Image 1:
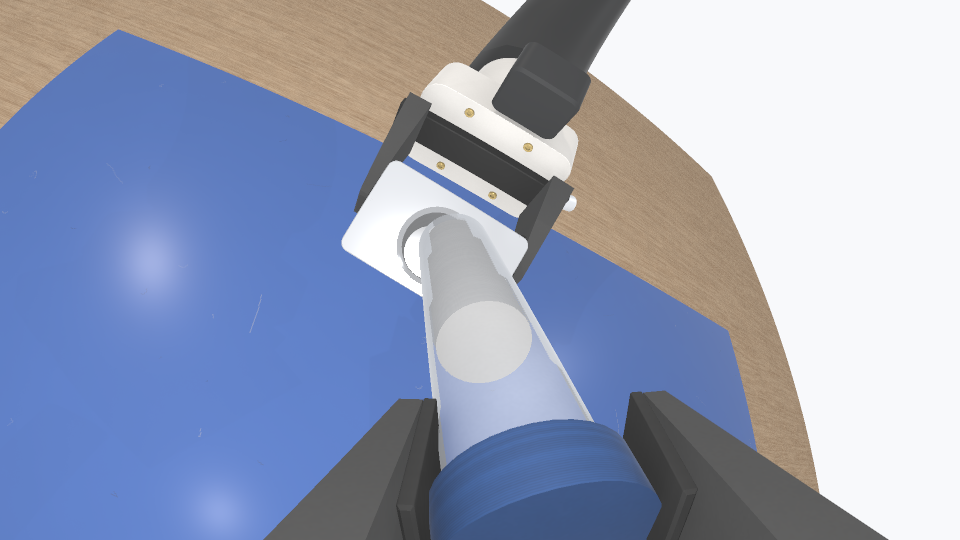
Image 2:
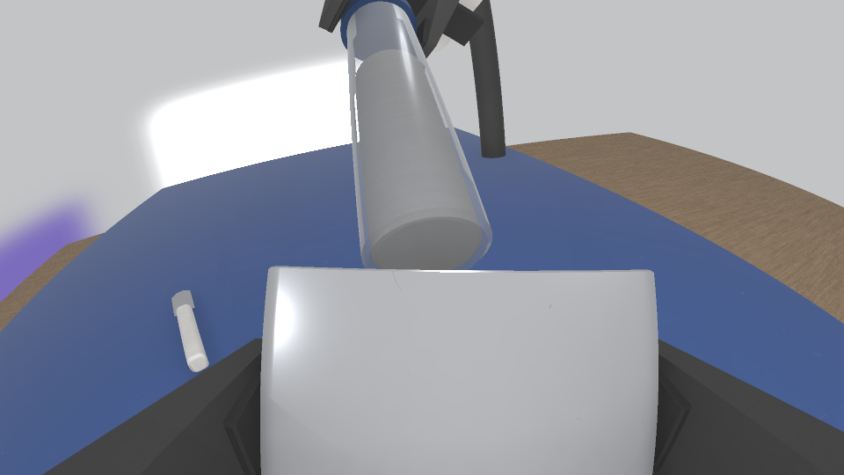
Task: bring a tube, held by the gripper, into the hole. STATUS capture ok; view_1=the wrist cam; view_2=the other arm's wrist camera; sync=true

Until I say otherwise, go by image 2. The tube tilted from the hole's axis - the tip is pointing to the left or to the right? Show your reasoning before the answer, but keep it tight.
Tip at (428, 255)
50 mm back along its center line: (396, 109)
If it were straight, that would be at (432, 62)
The difference has a component of 39.0 px to the left
At about 3.69 px/mm, that's 39.0 / 3.69 = 10.6 mm
Its back end leans asin(10.6 / 50) = 12° that way, so its tip points to the right
So: right
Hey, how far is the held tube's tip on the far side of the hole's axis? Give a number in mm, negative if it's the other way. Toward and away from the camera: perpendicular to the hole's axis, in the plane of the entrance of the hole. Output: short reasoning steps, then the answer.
Tip at (428, 255), hole at (454, 290)
Gap along the axis ≈ 6.5 mm
Pushed straight in, it lands at (428, 287)
Its miss has a component of 2.0 px nearer to the camera
Scale that way ≈ 0.71 px/mm
Offset = 2.0 / 0.71 = 2.8 mm
So: -2.8
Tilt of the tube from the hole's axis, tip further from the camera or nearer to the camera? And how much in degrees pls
nearer, 19°
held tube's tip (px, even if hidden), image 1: (454, 247)
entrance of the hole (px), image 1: (437, 247)
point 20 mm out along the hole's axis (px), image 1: (440, 243)
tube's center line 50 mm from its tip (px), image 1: (473, 309)
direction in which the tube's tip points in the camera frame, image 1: [-0.16, -0.38, 0.91]
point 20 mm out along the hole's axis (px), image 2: (454, 197)
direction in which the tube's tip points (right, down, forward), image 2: [0.17, 0.80, -0.57]
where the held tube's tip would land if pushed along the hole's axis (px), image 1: (452, 248)
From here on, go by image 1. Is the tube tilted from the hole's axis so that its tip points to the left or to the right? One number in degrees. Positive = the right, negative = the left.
-1
